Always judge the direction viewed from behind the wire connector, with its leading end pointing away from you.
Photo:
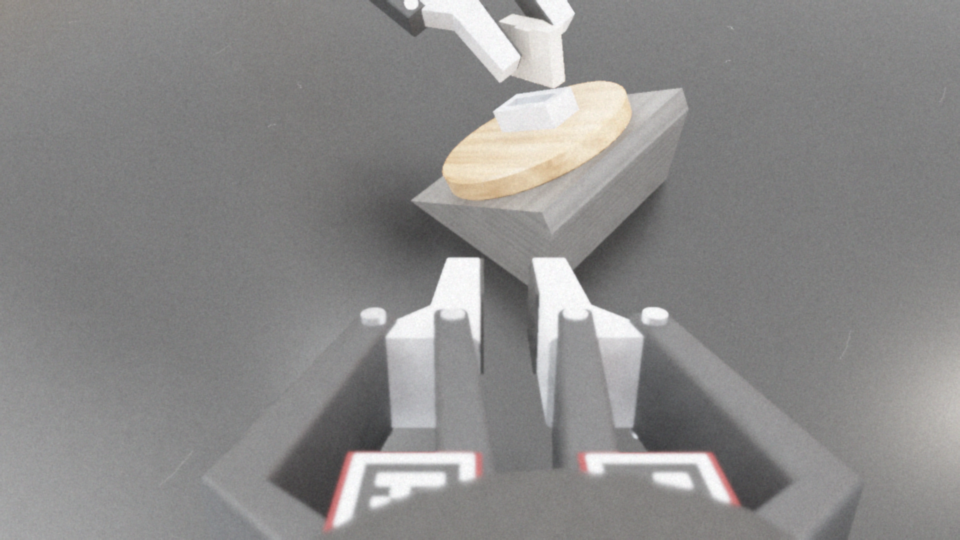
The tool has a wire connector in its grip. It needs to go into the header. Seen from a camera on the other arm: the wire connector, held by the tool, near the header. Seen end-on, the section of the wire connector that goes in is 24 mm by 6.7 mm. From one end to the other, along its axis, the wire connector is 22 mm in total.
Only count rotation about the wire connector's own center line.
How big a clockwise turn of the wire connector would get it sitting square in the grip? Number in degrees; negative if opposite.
18.9
